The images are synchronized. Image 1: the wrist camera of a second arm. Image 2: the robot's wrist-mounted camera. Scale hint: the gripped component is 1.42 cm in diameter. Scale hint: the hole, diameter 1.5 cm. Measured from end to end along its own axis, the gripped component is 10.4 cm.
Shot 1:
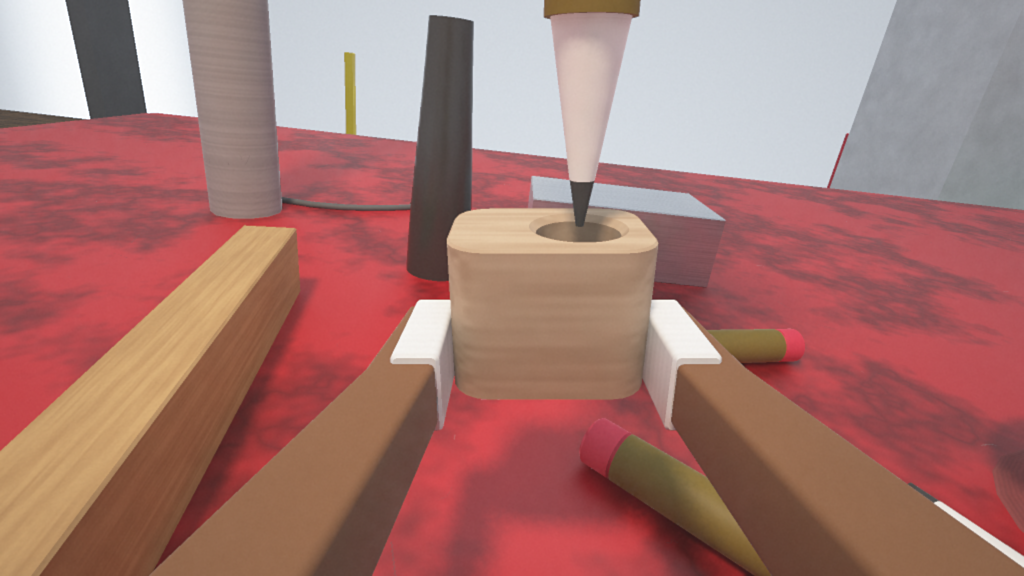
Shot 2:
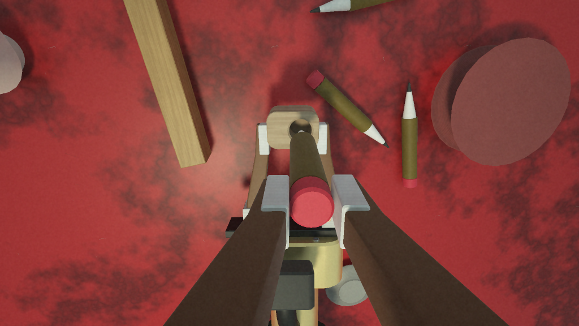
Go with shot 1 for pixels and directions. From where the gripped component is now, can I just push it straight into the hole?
Yes. It's lined up and straight, so guide it straight in.
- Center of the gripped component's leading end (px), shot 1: (579, 225)
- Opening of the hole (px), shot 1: (578, 226)
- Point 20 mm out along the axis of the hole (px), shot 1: (584, 106)
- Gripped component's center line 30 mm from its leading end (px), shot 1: (589, 35)
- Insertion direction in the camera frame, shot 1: [0.00, 0.92, 0.39]
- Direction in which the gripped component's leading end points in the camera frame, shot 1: [0.00, 0.92, 0.39]
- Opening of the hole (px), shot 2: (300, 130)
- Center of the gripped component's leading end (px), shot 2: (300, 130)
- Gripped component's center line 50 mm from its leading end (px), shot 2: (304, 154)
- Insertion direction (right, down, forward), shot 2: [0.00, -0.33, 0.95]
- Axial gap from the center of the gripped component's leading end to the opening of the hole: 0 mm
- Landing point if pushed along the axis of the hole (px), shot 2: (300, 130)
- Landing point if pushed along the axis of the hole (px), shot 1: (579, 226)
